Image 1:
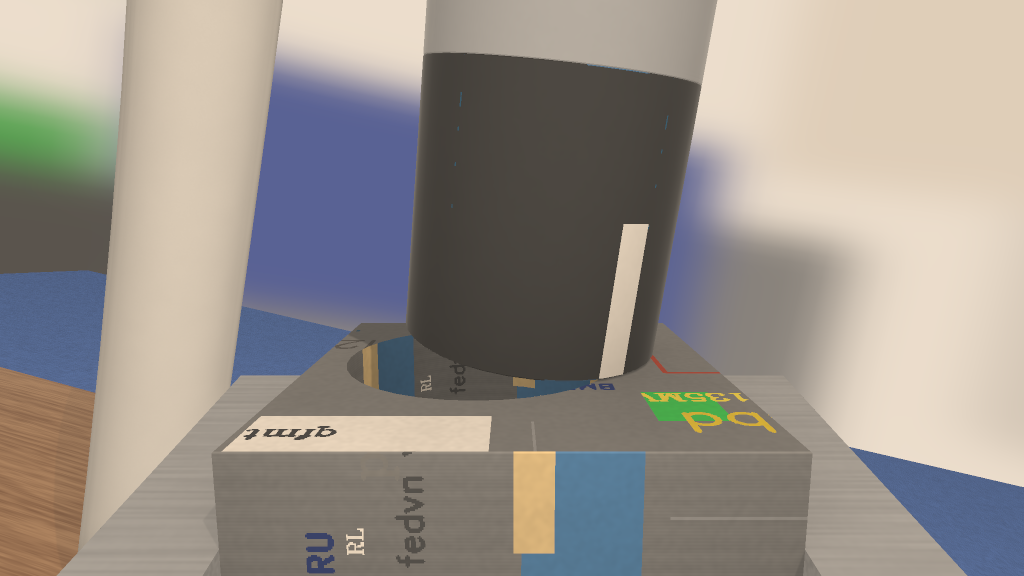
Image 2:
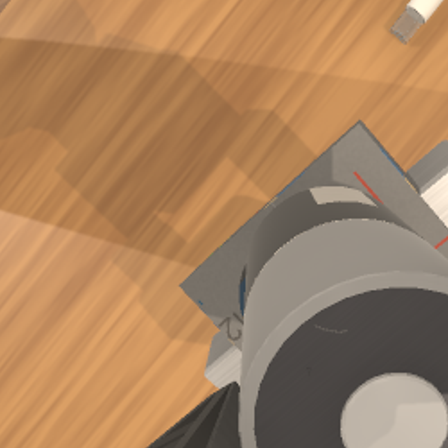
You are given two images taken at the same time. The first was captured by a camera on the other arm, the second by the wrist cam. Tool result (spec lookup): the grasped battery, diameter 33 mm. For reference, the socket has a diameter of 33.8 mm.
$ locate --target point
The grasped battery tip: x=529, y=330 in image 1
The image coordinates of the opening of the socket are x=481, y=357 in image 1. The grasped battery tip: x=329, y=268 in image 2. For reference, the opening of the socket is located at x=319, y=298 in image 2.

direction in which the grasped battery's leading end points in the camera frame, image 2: [-0.07, -0.30, 0.95]
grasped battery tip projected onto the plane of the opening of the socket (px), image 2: x=330, y=265
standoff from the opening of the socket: 2.6 mm

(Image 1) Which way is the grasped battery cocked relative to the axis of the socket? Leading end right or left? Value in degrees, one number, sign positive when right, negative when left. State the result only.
-6

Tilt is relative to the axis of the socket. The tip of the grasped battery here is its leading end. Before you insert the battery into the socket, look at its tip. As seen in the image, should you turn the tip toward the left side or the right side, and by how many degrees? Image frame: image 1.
The right side, 6 degrees
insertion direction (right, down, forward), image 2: [0.10, -0.28, 0.96]
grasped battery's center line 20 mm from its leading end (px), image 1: x=547, y=182
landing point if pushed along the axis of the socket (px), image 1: x=529, y=349
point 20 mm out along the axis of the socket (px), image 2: x=312, y=331

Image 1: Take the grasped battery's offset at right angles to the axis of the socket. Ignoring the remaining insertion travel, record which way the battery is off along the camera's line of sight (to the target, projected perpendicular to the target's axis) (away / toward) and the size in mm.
Away, 3.8 mm

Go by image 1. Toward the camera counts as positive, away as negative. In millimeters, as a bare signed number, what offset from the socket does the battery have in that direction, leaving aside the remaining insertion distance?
-3.8
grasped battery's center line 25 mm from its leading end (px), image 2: x=346, y=310

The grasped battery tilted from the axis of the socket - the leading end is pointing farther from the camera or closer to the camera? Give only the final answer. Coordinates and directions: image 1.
farther
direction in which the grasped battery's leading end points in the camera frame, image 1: [-0.11, 0.96, 0.27]

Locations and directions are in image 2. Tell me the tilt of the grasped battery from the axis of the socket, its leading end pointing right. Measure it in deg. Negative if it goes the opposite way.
-9

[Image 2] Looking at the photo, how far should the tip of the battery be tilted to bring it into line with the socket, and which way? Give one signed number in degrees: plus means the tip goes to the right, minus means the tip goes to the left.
9°
